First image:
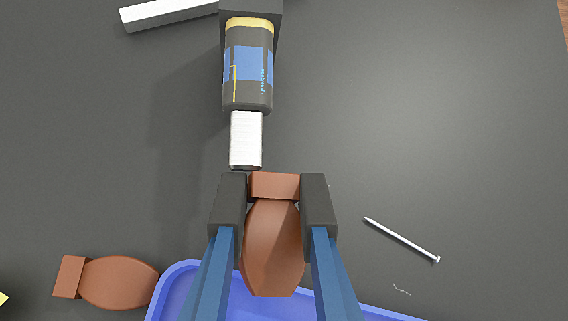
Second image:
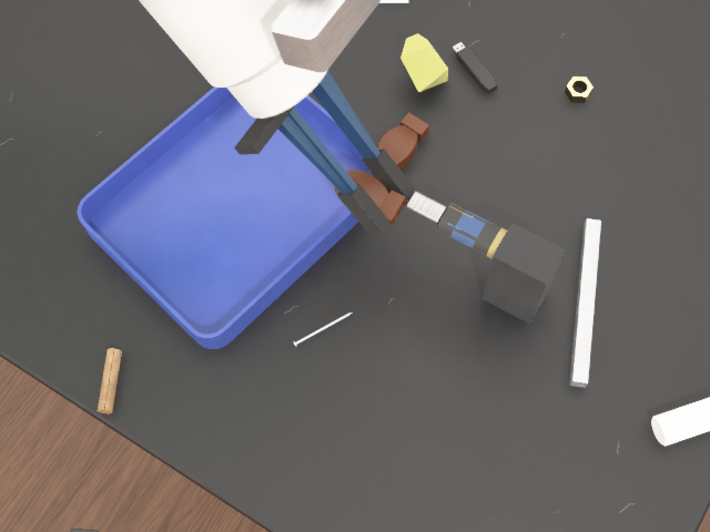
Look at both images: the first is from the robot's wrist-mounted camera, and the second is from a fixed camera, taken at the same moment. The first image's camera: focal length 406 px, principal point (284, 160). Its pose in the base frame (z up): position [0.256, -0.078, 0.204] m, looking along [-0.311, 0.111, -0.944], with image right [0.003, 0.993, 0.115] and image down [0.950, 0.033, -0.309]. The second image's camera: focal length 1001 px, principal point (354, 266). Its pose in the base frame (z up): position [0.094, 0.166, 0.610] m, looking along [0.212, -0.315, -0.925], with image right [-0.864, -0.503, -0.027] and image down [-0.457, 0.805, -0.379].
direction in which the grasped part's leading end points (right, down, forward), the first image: [0.01, -0.96, 0.29]
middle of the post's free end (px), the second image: (409, 198)
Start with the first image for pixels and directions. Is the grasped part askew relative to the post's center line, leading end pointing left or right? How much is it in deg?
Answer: 0.3° right
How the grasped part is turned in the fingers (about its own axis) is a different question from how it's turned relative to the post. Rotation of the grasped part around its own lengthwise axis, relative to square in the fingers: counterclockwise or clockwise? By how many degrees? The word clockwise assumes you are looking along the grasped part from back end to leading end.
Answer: 12.7° clockwise
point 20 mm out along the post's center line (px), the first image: (242, 225)
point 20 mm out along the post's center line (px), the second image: (381, 184)
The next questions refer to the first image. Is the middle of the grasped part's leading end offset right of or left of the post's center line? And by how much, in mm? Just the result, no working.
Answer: 11 mm right
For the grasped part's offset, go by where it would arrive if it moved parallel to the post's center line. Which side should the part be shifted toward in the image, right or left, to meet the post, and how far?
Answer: Left, 11 mm
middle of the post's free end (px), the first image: (244, 170)
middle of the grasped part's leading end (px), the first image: (273, 175)
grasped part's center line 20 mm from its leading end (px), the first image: (272, 230)
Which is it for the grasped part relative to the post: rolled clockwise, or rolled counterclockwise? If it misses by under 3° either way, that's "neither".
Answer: clockwise
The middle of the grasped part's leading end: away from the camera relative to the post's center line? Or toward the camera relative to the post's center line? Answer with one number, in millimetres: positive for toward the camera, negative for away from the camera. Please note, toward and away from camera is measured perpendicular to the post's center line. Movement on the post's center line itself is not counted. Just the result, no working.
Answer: -1
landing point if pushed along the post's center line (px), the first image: (273, 171)
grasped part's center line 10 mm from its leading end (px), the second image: (384, 204)
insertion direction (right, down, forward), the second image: [0.86, 0.46, -0.21]
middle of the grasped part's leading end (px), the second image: (399, 211)
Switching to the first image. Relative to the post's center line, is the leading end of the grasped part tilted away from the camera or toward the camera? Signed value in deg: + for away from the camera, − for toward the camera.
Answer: -1.5
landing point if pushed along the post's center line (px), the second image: (401, 212)
